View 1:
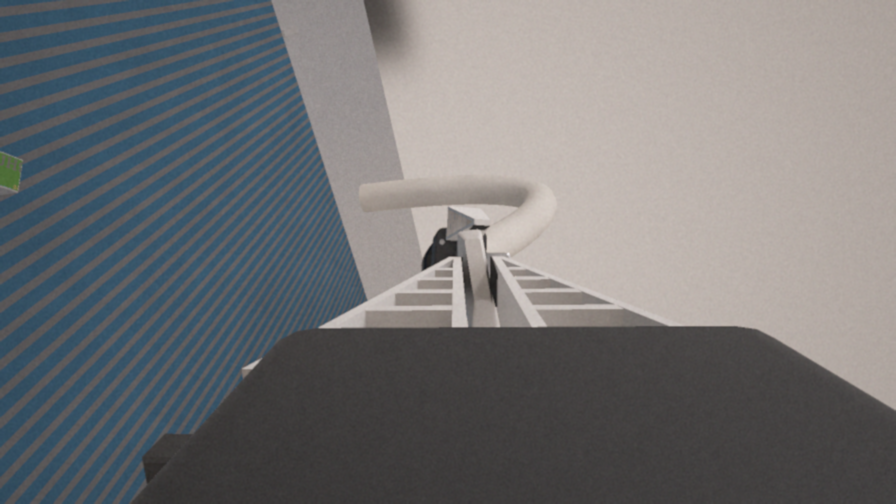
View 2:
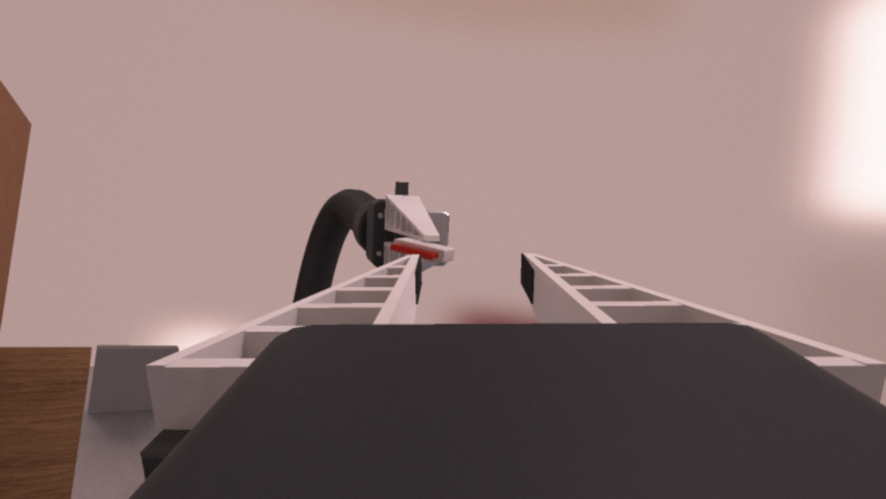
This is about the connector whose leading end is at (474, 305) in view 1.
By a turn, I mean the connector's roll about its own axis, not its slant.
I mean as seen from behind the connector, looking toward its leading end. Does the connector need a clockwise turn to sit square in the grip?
Yes
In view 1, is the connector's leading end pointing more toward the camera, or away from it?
Away
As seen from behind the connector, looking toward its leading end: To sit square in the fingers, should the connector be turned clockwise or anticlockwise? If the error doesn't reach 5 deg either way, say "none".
Clockwise
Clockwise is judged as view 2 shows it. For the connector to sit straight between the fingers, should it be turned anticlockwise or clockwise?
Anticlockwise
